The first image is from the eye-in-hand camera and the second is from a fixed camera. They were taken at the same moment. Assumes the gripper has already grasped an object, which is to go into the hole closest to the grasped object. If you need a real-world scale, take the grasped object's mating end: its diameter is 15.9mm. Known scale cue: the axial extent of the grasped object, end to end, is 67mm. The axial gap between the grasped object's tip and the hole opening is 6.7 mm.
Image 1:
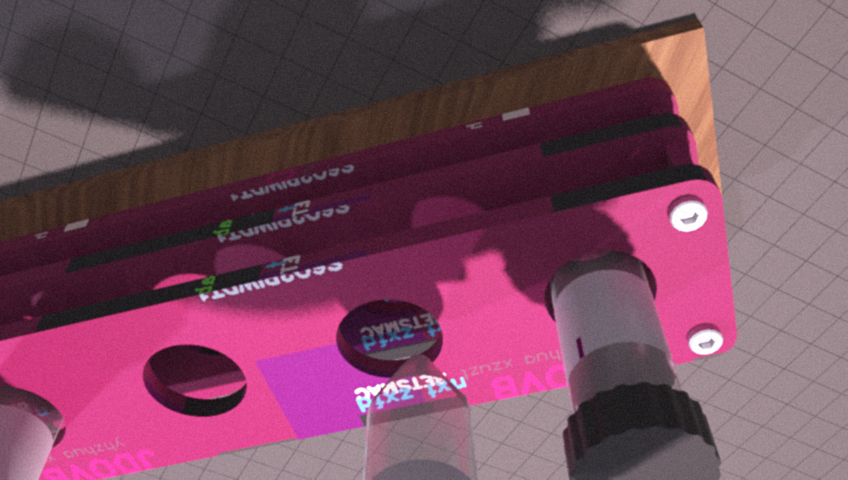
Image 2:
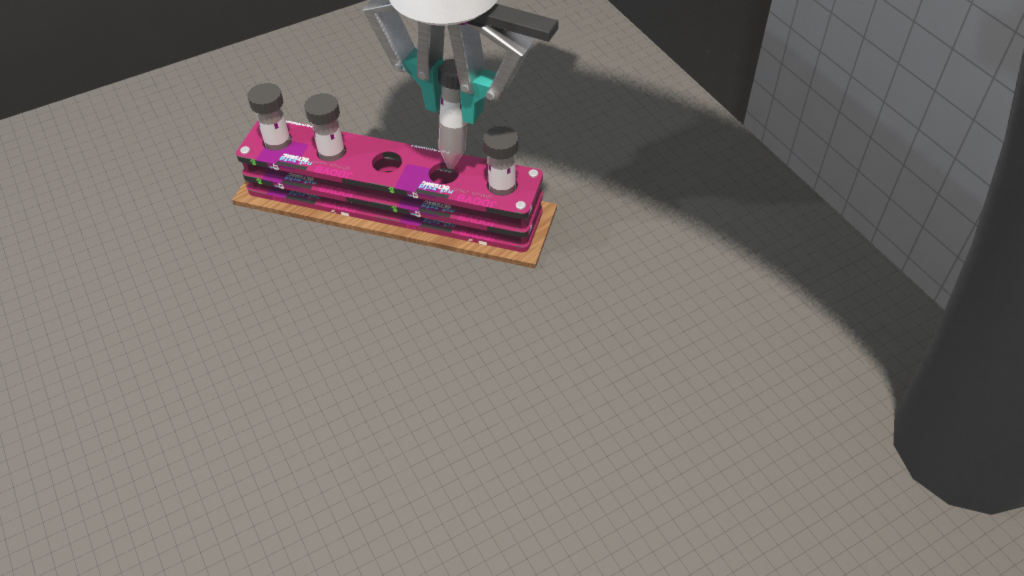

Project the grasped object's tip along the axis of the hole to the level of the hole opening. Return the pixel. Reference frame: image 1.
(418, 336)
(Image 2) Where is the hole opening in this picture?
(443, 173)
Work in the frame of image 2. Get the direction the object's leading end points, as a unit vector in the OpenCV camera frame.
[-0.09, 0.73, 0.68]
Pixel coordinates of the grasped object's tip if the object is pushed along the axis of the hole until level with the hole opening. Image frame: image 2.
(451, 175)
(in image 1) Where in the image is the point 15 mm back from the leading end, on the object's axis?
(419, 421)
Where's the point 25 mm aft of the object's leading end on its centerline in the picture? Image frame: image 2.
(452, 131)
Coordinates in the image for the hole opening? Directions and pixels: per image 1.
(389, 340)
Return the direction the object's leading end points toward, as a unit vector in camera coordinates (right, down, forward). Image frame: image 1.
[-0.01, -0.45, 0.89]
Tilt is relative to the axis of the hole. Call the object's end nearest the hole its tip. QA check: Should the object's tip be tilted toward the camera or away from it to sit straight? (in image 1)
The tip should be tilted 10° toward the camera.
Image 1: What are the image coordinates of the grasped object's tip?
(418, 364)
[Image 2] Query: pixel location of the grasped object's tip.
(450, 167)
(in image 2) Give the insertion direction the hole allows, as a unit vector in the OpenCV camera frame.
[0.02, 0.63, 0.78]
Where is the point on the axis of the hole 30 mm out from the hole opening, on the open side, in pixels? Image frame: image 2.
(440, 135)
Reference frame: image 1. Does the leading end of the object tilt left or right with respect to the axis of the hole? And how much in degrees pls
1 degree left
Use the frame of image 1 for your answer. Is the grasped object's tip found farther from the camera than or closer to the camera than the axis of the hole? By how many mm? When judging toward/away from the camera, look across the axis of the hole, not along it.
1.1 mm closer
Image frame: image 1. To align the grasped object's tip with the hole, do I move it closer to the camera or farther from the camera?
farther
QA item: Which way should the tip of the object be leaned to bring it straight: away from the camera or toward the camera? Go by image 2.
The tip should be leaned 7° away from the camera.
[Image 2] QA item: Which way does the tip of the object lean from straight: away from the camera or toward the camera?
The tip leans 7° toward the camera.
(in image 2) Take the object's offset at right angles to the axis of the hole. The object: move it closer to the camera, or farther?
Farther
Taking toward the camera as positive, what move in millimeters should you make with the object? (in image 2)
-2.5 mm
